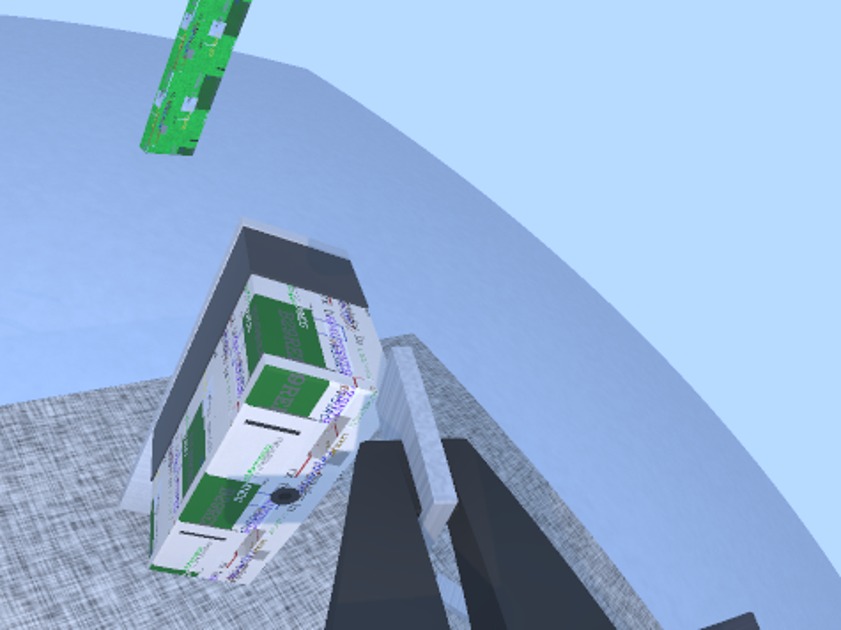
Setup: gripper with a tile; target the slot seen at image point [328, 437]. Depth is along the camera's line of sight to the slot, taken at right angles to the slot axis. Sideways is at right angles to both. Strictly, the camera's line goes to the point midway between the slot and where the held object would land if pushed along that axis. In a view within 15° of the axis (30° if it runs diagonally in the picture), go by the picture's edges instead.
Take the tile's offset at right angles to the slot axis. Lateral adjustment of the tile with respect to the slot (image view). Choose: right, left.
Left
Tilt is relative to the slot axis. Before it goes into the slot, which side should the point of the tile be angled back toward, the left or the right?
It should be angled back toward the left.
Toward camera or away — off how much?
31 mm toward the camera.
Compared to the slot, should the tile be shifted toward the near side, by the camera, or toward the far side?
Toward the far side, 31 mm.
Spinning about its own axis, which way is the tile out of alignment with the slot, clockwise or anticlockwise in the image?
It's out anticlockwise.
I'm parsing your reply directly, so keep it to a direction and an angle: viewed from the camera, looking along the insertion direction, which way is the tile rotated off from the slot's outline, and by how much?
counterclockwise 18°
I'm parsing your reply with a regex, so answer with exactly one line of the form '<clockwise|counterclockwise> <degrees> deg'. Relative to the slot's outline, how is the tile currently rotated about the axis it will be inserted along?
counterclockwise 18 deg
